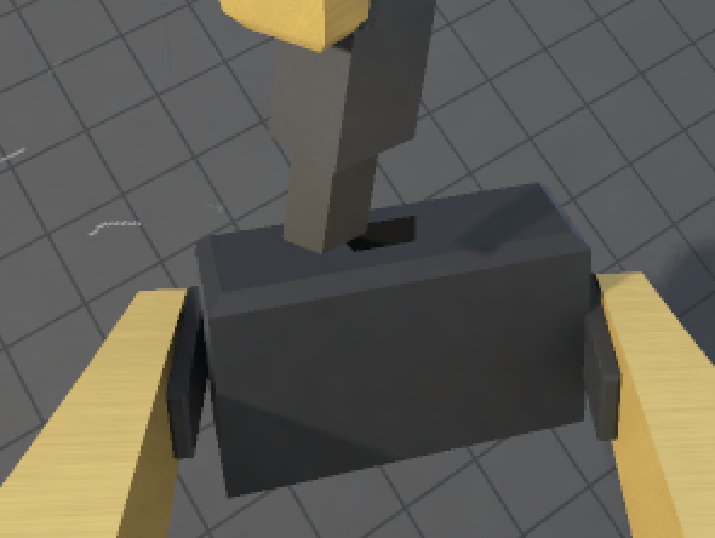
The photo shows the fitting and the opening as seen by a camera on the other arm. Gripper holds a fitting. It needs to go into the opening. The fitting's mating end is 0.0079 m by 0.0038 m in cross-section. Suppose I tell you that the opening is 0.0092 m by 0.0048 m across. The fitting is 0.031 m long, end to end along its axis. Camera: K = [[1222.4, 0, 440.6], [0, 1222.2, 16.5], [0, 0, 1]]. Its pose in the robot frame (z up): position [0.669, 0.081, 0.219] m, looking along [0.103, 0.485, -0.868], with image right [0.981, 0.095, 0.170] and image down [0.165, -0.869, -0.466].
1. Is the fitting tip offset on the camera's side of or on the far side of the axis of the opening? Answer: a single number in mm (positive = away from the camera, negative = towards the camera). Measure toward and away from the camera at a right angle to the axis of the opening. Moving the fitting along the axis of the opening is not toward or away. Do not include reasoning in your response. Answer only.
-16.5

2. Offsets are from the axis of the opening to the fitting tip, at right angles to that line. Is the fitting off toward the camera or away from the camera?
toward the camera

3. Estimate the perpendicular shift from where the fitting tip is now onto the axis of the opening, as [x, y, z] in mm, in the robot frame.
[3.9, 13.7, -9.7]

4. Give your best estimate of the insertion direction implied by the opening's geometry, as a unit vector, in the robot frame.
[0.20, -0.60, -0.77]

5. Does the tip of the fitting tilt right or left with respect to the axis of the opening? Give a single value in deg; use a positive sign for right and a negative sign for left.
-9

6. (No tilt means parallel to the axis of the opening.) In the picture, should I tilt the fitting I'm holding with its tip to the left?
No

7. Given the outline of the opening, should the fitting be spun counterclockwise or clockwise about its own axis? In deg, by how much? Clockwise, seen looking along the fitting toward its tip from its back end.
35 degrees clockwise

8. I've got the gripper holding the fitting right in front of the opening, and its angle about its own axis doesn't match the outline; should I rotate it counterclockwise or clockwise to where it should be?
Rotate it 35° clockwise.

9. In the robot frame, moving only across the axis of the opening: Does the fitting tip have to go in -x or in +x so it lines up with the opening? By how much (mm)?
3.9 mm +x
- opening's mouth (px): [379, 234]
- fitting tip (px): [328, 234]
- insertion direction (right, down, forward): [0.01, 0.92, 0.40]
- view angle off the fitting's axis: 58 degrees
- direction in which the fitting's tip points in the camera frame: [-0.15, 0.92, 0.37]
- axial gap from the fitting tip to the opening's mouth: 11.1 mm
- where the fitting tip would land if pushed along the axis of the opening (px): [334, 335]
